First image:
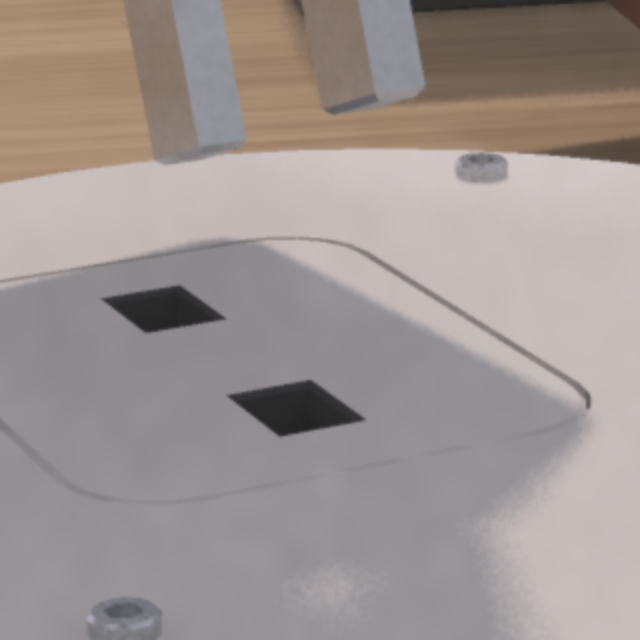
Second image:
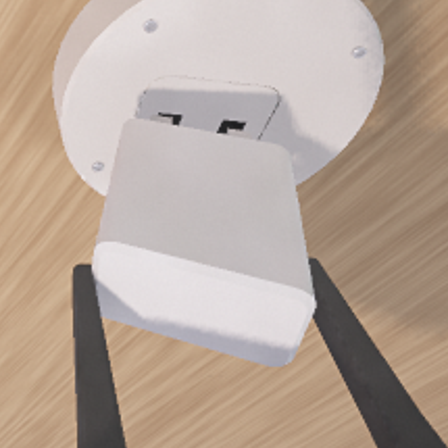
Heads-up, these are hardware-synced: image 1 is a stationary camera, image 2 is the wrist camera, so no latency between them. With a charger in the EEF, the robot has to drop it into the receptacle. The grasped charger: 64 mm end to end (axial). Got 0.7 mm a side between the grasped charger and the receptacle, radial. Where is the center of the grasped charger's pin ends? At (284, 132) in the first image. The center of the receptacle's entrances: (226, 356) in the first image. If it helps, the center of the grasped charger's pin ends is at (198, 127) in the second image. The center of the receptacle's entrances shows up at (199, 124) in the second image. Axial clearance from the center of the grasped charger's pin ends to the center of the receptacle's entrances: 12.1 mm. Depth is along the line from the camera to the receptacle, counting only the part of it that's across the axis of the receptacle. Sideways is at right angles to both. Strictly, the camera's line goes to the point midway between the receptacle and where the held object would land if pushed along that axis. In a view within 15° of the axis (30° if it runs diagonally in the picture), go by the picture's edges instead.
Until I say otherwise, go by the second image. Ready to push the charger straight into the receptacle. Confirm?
No. Tilt the charger's rear end 17° right and 14° away from the camera, pivoting on its tip. Turn it 10° clockwise, as seen from its rear end. Shift the charger 0.7 mm right and 11.6 mm away from the camera. Then push it straight in.
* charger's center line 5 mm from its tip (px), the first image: (270, 59)
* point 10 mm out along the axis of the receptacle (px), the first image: (221, 211)
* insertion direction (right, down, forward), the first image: [0.03, 0.89, 0.45]
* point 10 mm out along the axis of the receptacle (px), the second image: (211, 145)
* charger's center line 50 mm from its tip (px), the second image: (193, 256)
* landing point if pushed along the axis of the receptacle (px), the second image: (185, 102)
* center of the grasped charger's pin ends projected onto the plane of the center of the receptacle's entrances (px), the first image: (288, 301)
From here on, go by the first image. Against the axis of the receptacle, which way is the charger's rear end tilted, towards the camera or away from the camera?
away
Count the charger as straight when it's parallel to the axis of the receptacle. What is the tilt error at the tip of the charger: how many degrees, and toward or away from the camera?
20° toward the camera
